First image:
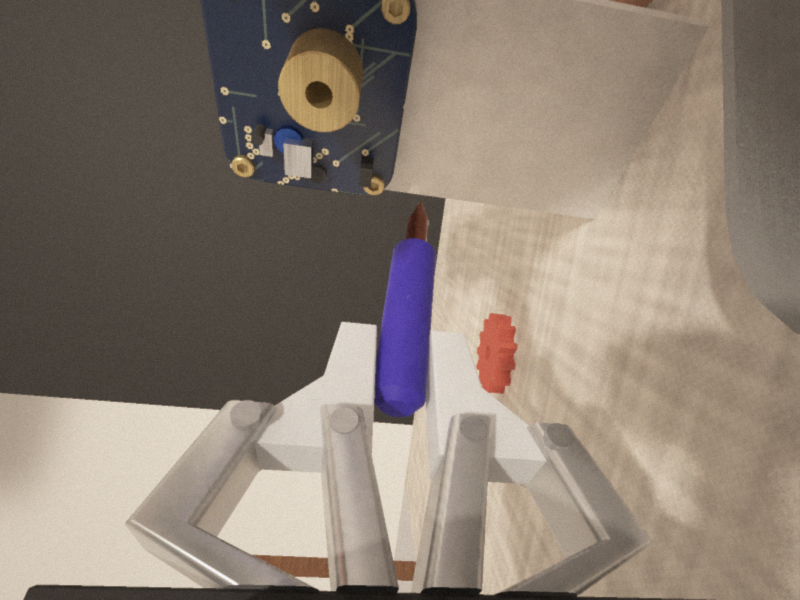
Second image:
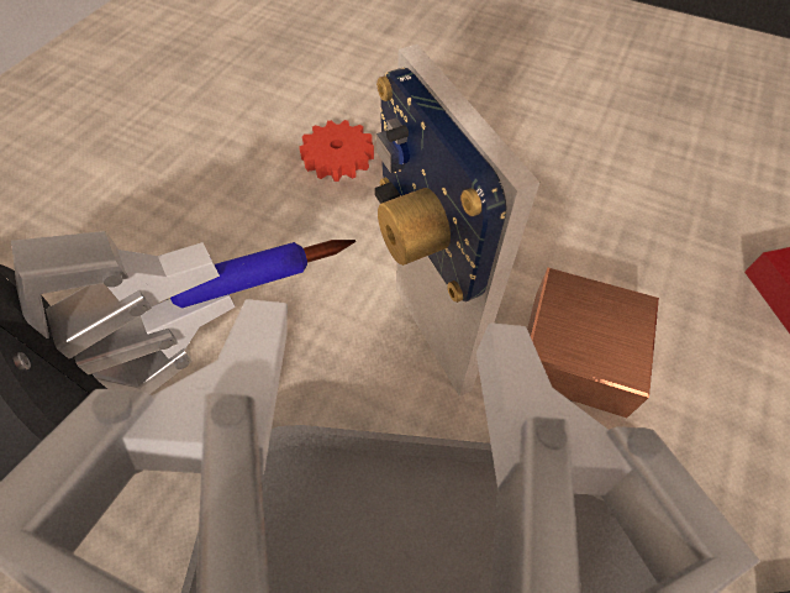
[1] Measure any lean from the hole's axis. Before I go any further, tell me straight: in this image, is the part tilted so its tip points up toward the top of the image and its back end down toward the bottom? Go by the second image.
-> No
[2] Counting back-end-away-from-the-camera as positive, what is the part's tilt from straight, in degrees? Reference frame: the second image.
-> -2.5 degrees
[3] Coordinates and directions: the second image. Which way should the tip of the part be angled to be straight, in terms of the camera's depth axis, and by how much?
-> Toward the camera, 2.5°
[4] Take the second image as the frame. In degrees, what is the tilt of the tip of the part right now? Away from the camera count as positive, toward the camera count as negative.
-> +2.5°
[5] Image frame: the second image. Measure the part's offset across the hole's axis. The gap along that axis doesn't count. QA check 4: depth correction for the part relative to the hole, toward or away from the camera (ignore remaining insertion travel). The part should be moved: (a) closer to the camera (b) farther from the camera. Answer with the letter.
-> a
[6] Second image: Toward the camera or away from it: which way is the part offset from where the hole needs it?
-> Away
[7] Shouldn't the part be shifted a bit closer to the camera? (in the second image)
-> Yes
